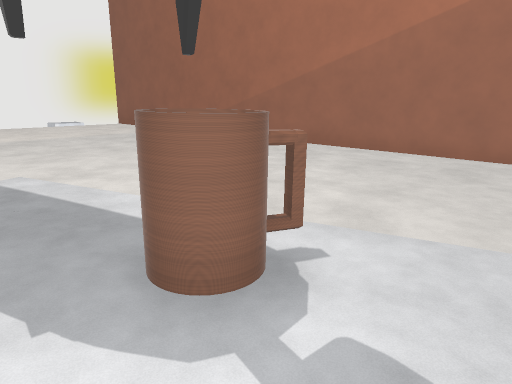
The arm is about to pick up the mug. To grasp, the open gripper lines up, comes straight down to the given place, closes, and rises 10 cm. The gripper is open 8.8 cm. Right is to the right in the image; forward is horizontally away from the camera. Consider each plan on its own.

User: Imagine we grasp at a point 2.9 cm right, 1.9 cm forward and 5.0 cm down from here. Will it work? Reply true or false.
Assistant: false

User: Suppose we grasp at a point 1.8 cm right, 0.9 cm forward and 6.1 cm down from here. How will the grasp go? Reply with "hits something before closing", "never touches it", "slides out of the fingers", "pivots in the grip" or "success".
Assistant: slides out of the fingers

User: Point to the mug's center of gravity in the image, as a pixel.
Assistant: (215, 200)

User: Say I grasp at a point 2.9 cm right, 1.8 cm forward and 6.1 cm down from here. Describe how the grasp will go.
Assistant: It slips out as the fingers close.

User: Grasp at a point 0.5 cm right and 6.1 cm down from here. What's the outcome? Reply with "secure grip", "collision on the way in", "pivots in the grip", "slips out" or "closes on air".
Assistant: collision on the way in

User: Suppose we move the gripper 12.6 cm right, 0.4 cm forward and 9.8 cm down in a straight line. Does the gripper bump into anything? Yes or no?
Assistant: Yes
